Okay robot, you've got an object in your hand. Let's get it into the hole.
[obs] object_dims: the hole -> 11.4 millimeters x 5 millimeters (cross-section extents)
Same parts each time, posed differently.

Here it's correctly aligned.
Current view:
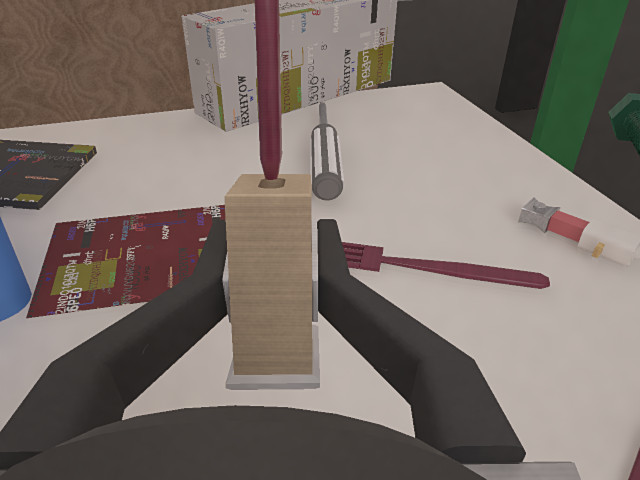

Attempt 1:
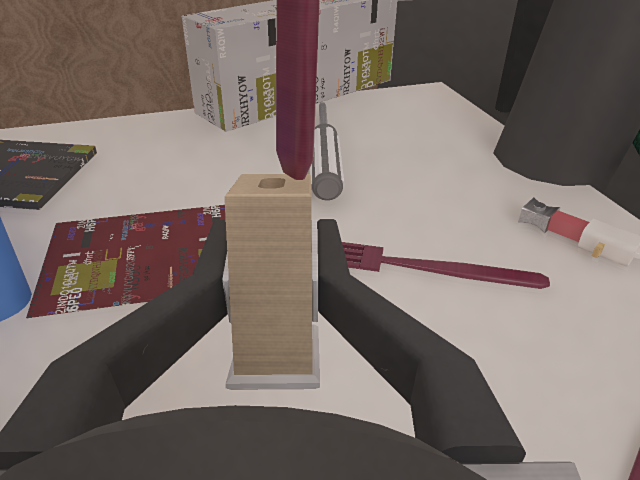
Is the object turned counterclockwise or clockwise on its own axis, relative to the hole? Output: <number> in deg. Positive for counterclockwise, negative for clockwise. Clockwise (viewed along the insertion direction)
+31.7

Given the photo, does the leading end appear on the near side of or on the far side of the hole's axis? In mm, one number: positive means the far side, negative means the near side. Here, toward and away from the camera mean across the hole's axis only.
-2.3

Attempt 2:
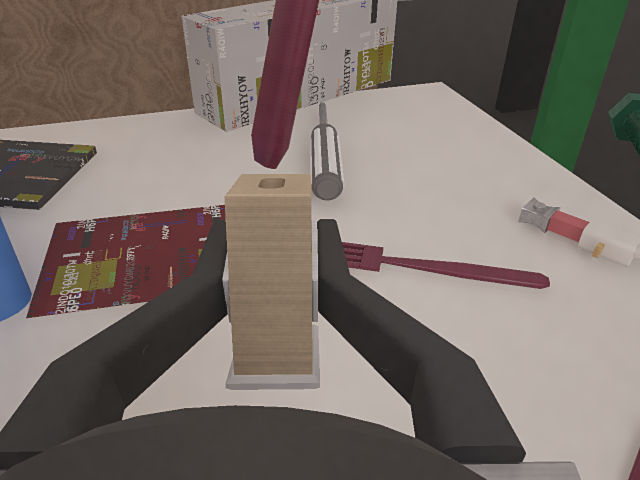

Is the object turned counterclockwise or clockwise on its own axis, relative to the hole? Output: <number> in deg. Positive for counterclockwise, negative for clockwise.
+27.9

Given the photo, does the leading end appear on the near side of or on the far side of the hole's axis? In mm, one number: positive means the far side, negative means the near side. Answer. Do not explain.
-12.6

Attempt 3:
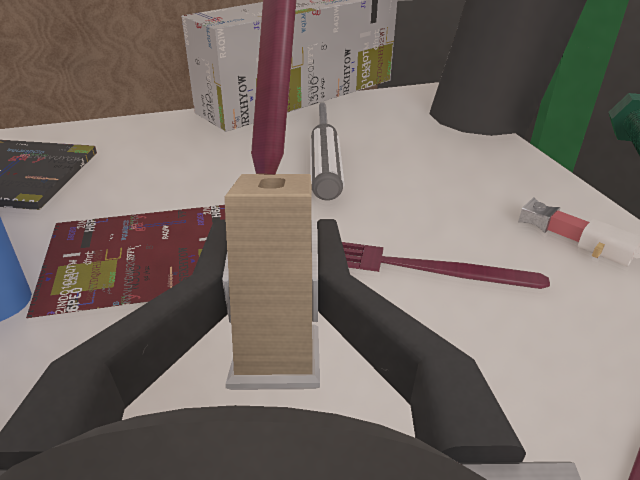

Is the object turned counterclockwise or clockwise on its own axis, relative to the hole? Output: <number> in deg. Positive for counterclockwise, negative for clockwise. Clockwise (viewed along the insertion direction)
+27.0

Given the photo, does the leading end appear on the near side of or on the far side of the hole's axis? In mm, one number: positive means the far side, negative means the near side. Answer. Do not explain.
+0.6

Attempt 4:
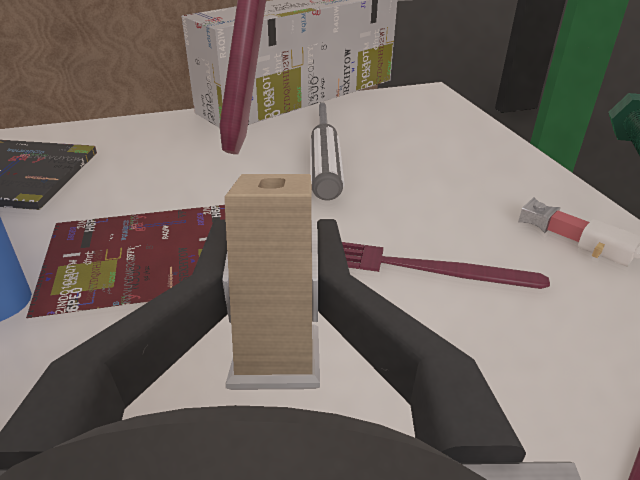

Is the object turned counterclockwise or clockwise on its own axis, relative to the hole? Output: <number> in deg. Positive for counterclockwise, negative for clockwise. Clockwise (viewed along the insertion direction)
-3.2

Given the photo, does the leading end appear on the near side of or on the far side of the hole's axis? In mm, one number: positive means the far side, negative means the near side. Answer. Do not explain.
-2.3

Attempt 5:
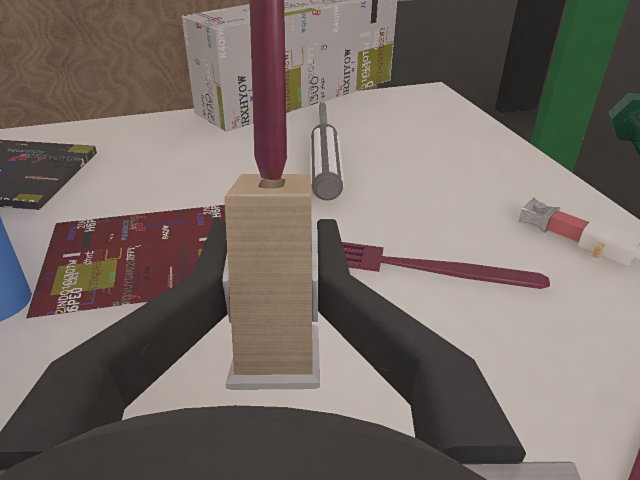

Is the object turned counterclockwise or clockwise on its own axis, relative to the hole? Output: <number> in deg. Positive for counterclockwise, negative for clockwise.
+26.1

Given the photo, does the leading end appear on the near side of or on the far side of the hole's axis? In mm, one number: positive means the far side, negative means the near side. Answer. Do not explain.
-1.4

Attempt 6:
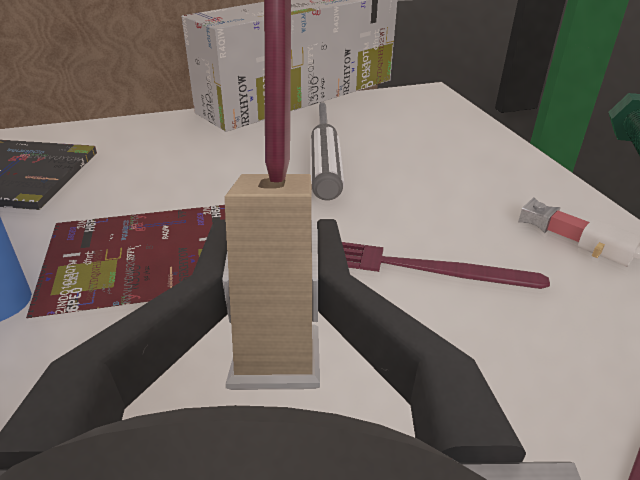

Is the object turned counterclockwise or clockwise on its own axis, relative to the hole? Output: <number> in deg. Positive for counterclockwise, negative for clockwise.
-6.5

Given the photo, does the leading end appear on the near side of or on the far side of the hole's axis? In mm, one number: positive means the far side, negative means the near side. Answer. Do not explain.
+1.5
